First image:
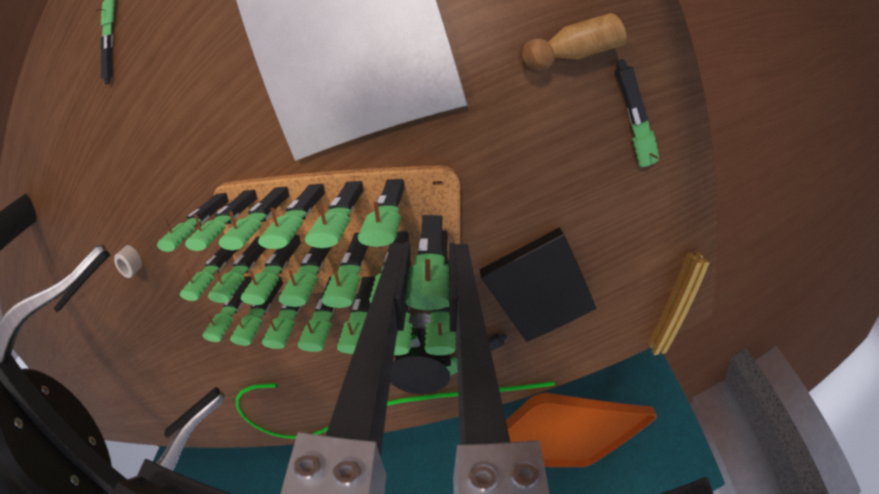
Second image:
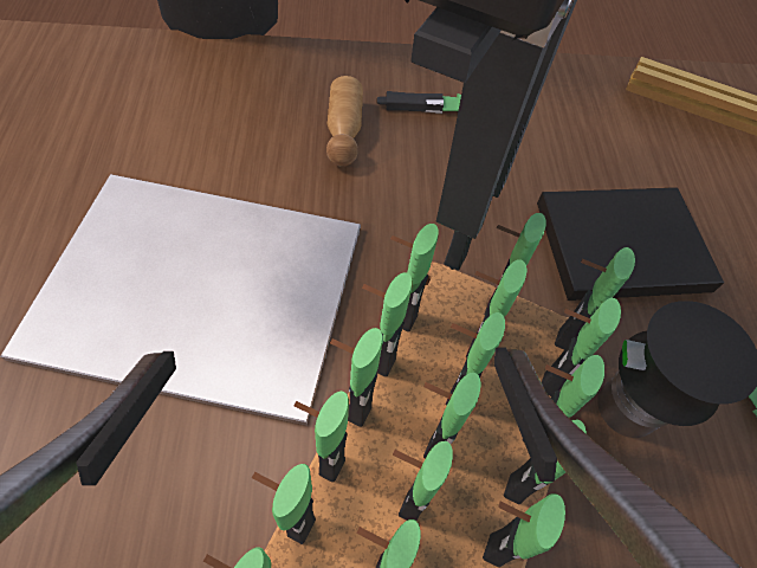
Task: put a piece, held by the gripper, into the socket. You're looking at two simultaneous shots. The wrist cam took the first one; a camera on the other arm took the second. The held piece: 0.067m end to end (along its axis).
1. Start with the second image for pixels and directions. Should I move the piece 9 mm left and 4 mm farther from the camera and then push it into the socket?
Not yet. Twist the piece 2° counterclockwise, as seen from its back end. Then make that move, and guide it straight in.
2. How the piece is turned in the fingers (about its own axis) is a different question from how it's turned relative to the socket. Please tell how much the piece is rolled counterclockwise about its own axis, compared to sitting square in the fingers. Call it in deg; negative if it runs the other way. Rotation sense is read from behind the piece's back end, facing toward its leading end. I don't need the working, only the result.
0
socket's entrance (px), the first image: (437, 183)
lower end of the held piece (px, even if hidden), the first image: (432, 216)
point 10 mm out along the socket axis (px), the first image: (437, 189)
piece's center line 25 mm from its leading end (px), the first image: (430, 241)
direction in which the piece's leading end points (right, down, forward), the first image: [0.01, -0.52, 0.85]
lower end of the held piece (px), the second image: (453, 266)
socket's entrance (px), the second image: (427, 280)
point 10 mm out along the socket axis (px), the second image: (430, 268)
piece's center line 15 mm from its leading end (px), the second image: (459, 245)
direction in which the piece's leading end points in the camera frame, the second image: [-0.07, 0.52, 0.85]
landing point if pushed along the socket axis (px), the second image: (444, 292)
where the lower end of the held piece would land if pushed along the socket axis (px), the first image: (433, 199)
